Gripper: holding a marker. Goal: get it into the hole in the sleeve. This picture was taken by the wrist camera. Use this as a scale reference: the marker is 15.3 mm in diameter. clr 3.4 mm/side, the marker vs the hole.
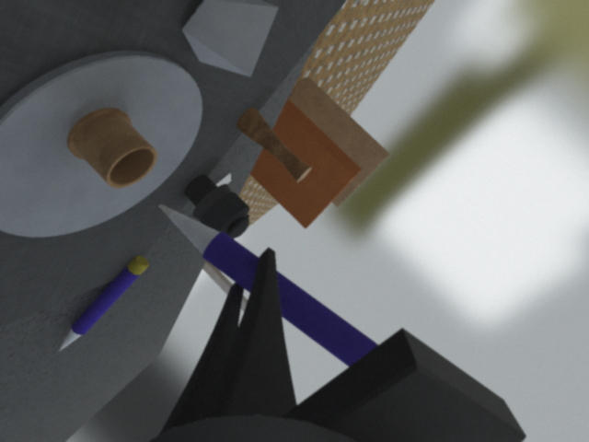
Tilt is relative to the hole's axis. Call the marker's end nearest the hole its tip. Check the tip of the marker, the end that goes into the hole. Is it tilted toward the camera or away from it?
Away from it
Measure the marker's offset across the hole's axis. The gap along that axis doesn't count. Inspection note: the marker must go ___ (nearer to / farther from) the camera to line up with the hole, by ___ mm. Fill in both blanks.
Nearer to, 9 mm
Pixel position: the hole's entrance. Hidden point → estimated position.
(133, 167)
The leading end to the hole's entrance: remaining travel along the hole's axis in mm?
18 mm
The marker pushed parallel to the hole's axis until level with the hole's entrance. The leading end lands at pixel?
(134, 179)
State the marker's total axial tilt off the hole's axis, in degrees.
10.0 degrees
